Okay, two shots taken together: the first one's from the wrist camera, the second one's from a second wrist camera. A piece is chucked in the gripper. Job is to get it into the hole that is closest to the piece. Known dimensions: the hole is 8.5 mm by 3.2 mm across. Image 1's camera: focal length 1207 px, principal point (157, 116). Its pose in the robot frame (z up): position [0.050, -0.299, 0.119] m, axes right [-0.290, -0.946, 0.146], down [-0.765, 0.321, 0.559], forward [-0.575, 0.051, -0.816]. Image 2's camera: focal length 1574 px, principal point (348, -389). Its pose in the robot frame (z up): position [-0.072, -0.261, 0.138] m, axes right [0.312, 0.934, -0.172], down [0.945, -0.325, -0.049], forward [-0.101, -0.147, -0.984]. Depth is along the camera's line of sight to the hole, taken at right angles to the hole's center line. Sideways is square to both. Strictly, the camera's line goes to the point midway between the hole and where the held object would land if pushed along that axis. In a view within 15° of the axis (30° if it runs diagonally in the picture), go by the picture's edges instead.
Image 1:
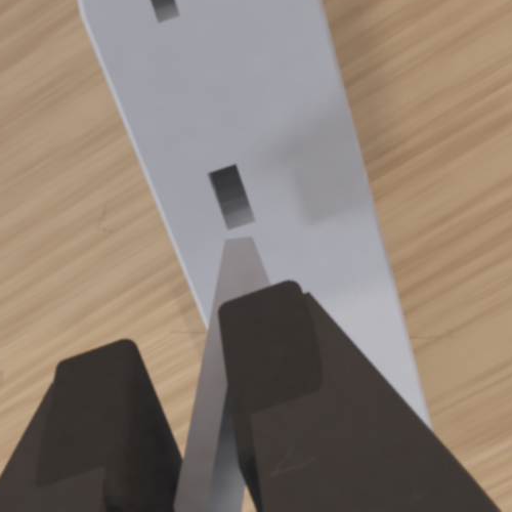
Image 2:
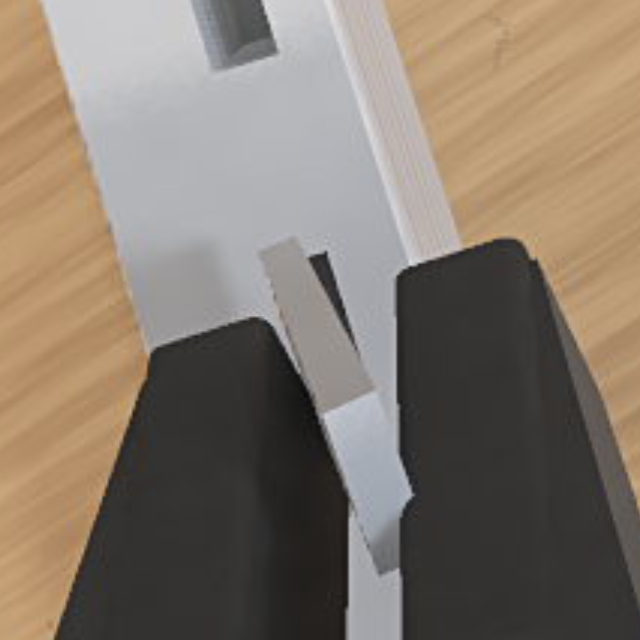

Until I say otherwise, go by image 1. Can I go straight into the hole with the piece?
No. Swing the piece's rear end 20° right, pivoting on its tip. Shift the piece 3.6 mm toward the camera. Then guide it straight in.
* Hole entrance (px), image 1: (231, 197)
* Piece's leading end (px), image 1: (249, 265)
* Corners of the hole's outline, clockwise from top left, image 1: (207, 173), (236, 163), (255, 221), (227, 230)
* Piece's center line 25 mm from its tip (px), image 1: (215, 470)
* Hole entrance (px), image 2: (324, 312)
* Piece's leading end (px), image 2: (296, 299)
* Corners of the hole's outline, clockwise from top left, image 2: (287, 262), (326, 251), (361, 362), (321, 373)
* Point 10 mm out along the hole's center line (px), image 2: (297, 368)
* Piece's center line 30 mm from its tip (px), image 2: (362, 449)
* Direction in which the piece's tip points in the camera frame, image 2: [-0.15, 0.16, 0.98]
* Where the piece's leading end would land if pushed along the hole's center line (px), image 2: (315, 263)
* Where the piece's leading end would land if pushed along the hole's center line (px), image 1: (236, 222)
